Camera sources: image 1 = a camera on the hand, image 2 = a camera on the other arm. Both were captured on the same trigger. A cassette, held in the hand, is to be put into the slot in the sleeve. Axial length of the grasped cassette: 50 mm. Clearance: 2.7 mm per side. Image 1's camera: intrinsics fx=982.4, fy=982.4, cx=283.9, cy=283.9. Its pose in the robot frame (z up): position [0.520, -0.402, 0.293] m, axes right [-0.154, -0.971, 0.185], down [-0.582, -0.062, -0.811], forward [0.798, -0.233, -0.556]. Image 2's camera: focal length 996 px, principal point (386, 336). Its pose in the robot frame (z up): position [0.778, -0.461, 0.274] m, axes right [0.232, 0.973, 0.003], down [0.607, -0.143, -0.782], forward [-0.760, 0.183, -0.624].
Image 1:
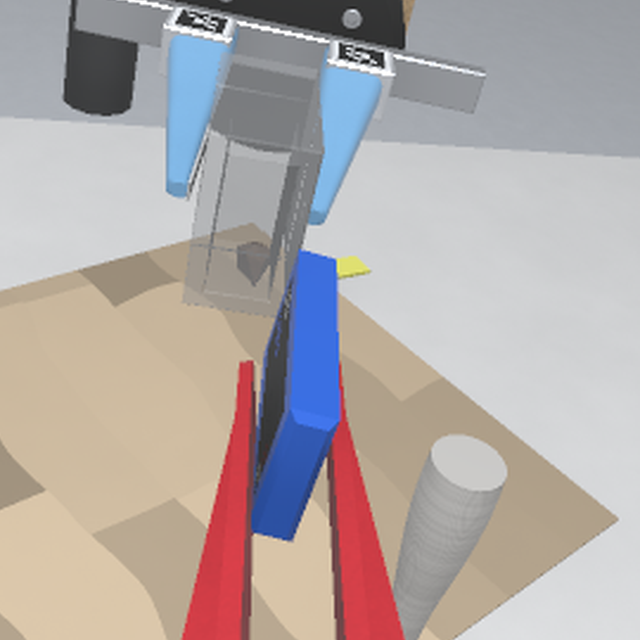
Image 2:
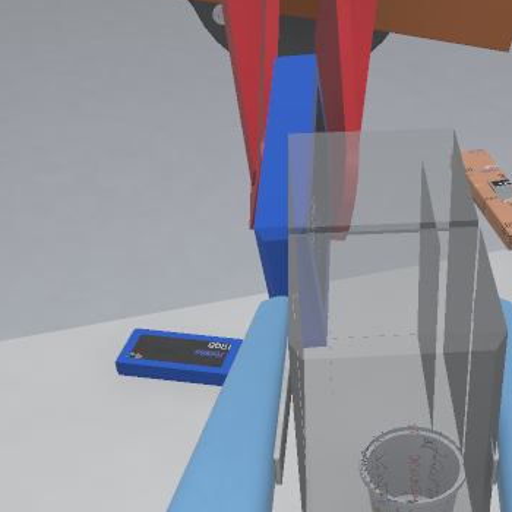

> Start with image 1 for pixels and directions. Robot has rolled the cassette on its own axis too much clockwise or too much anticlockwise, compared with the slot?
clockwise
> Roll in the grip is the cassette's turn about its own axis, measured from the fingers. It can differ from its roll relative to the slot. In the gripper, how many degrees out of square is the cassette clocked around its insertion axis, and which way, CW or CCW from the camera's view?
17° CW
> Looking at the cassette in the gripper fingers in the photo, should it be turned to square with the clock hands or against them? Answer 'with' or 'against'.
against
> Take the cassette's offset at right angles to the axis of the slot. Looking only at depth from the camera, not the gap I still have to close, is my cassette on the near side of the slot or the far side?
It's on the far side.
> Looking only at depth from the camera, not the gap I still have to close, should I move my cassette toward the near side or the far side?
Toward the near side.
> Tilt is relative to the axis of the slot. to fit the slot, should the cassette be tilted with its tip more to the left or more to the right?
left
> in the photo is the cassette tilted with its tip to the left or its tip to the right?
right
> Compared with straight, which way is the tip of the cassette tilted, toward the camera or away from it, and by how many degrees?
Away from the camera, 4°
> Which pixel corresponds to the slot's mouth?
(249, 232)
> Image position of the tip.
(299, 304)
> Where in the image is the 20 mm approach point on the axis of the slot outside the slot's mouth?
(246, 293)
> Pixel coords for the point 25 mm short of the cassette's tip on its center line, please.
(295, 381)
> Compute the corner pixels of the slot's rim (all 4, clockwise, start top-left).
(228, 156), (298, 168), (269, 301), (204, 291)
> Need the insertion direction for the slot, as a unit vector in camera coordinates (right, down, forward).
[0.00, -0.55, 0.84]
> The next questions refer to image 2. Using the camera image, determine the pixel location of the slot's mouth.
(372, 252)
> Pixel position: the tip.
(291, 296)
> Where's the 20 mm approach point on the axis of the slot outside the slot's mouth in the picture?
(363, 174)
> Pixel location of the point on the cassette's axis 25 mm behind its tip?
(299, 193)
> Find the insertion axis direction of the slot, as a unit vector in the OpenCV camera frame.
[0.07, 0.64, -0.77]
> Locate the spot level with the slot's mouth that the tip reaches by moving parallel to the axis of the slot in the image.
(291, 318)
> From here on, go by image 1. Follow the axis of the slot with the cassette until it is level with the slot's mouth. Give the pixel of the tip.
(299, 289)
